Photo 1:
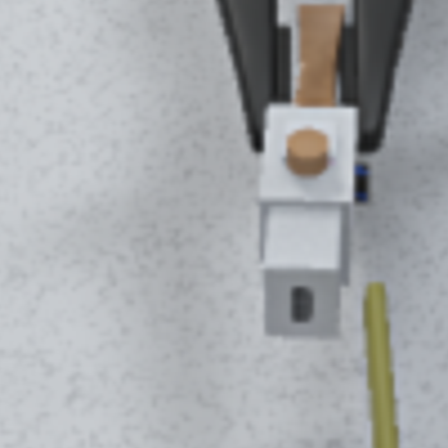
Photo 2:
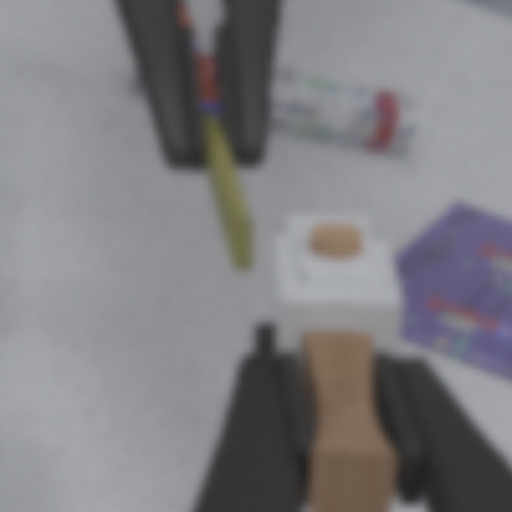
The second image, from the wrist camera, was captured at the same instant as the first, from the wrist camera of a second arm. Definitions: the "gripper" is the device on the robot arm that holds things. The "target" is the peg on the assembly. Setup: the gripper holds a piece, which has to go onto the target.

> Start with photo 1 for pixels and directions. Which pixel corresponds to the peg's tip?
(374,298)

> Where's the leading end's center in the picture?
(300,305)

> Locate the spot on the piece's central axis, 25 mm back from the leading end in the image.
(311,161)

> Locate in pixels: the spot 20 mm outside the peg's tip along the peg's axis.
(364,174)

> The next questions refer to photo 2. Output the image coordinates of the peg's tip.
(242,244)

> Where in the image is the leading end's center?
(323,270)

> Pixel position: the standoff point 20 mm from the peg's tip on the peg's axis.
(262,307)

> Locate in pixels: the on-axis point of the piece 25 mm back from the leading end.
(335,368)

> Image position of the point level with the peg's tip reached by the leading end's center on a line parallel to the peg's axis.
(321,266)

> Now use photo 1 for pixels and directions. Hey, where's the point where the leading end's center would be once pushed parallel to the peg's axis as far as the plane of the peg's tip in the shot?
(301,314)

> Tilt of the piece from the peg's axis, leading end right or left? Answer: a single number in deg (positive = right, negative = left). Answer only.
-5

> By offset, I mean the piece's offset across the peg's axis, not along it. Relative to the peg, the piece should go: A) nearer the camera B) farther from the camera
A

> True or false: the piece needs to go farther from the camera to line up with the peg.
False

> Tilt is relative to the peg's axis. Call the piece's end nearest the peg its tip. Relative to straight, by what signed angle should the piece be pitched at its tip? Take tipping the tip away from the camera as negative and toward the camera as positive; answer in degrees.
-3°

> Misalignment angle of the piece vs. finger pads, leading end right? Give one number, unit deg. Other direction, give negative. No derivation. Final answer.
-3

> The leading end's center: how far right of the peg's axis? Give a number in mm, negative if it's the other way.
-9

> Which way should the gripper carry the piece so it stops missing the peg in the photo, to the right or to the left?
It should carry it to the right.

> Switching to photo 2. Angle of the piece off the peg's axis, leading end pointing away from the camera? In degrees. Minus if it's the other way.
-1

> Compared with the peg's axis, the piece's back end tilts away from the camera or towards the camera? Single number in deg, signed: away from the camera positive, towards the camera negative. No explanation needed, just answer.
+1
